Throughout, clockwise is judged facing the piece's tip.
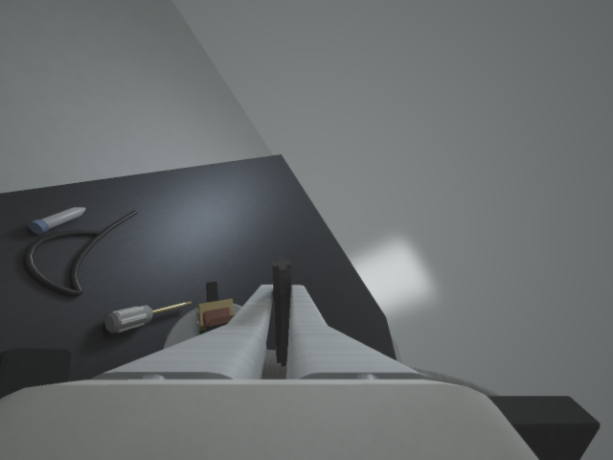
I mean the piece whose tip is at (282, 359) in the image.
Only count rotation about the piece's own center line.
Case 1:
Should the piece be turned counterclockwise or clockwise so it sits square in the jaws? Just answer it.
counterclockwise
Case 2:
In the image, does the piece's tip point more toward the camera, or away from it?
away
